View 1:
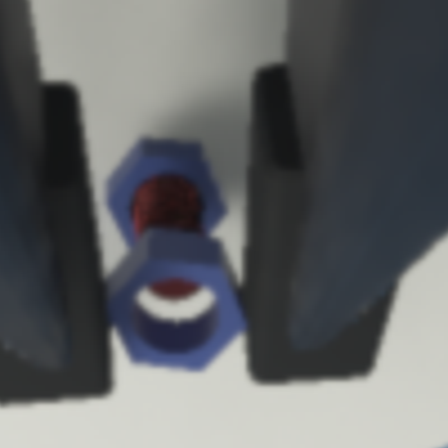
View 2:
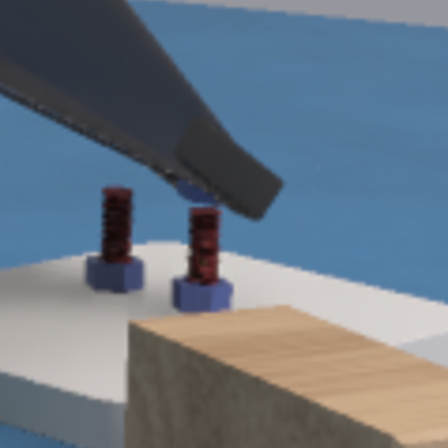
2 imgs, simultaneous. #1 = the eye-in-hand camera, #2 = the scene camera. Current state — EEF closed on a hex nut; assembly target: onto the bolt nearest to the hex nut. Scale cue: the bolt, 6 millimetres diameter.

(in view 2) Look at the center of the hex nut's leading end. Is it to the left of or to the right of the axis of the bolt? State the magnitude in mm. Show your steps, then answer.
Leading end at (206, 199), bolt at (205, 209)
Gap along the axis ≈ 1.8 mm
Pushed straight on, it lands at (206, 209)
Its miss has a component of 0.9 px to the right
Scale that way ≈ 5.71 px/mm
Offset = 0.9 / 5.71 = 0.2 mm
=> Right, 0.2 mm
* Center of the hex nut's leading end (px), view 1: (176, 283)
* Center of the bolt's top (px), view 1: (174, 271)
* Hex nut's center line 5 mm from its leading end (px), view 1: (175, 316)
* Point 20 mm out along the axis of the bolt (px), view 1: (190, 401)
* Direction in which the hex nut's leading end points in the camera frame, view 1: [0.03, -0.64, 0.77]
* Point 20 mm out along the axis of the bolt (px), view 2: (210, 95)
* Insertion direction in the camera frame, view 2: [-0.06, 0.95, 0.31]
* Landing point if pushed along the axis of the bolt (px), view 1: (174, 272)
